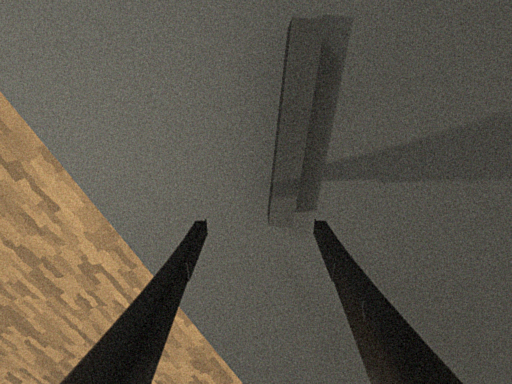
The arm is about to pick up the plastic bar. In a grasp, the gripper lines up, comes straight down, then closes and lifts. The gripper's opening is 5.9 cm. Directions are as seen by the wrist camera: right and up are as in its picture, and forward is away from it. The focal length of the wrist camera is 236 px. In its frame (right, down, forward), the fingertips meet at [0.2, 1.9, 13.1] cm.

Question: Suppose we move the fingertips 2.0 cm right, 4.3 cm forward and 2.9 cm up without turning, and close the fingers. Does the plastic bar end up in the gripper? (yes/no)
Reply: yes
